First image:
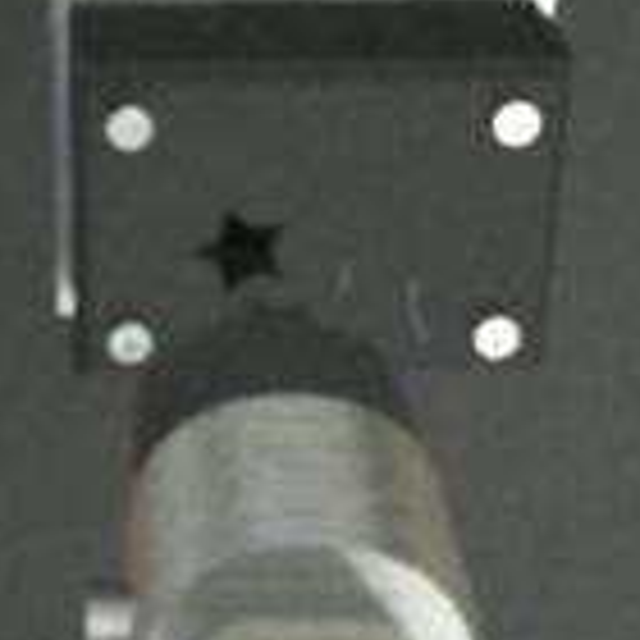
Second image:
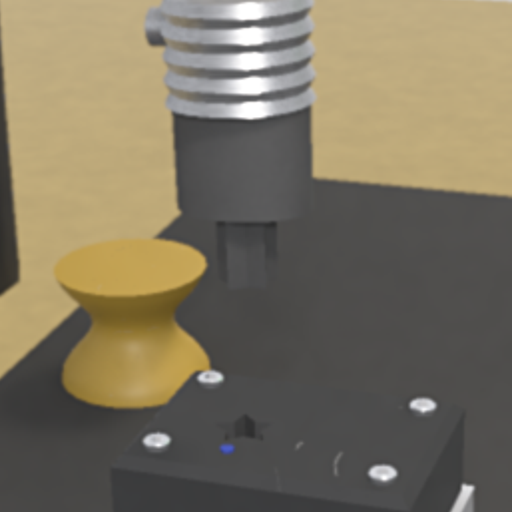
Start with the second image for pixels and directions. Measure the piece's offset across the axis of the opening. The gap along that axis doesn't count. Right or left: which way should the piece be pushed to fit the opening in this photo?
It should be pushed to the left.

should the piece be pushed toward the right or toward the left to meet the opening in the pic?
toward the left

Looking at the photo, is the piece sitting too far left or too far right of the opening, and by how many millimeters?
Too far right, 1 mm

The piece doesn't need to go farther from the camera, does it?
No, it doesn't.

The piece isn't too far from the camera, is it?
Yes, it is.

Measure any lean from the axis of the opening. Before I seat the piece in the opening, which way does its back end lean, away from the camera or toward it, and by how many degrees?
Away from the camera, by 4 degrees.

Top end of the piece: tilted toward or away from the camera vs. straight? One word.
away
